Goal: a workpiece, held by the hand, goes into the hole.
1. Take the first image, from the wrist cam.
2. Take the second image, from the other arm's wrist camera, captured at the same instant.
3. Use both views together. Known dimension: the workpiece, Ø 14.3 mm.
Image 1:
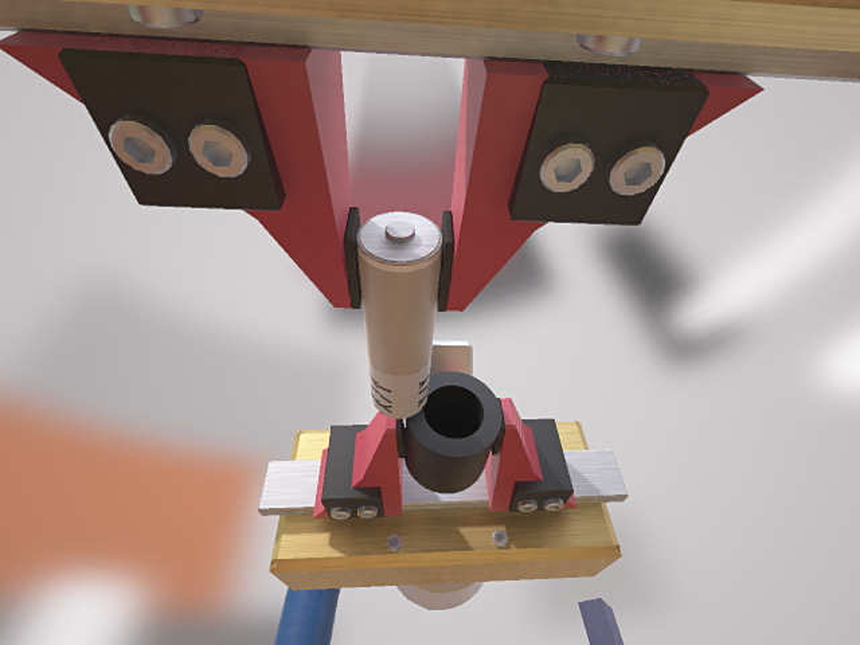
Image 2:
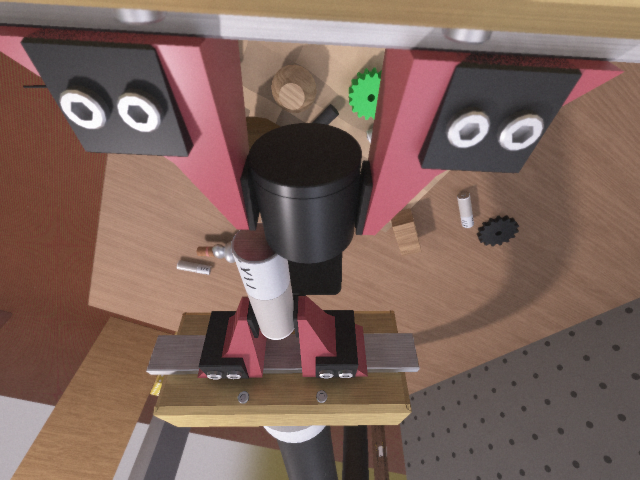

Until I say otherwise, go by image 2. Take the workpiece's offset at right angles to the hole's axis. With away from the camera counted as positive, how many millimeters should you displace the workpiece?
1.5 mm
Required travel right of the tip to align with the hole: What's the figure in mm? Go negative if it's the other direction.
14.3
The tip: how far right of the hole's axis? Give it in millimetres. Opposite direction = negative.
-14.3
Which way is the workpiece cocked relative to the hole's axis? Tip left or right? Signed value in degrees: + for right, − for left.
0
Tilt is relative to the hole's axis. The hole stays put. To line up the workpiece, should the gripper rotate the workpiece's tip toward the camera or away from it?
Rotate the tip 2° away from the camera.
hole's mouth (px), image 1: (453, 410)
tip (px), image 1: (399, 393)
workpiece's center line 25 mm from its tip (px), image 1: (399, 331)
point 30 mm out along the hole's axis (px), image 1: (470, 333)
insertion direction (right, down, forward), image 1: [-0.07, 0.67, 0.74]
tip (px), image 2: (257, 241)
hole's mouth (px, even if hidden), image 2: (309, 227)
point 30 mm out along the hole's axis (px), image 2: (313, 287)
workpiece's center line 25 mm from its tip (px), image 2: (269, 289)
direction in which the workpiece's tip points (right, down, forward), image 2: [0.00, -0.64, -0.77]
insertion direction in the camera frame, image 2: [-0.01, -0.66, -0.75]
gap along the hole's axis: 0.8 mm
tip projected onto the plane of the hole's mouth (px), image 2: (257, 239)
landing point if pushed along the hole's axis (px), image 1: (399, 395)
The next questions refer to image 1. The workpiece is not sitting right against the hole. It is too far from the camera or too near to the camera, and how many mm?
Too far from the camera, by 2.5 mm.
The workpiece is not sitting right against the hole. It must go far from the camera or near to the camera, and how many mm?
Near to the camera, by 2.5 mm.
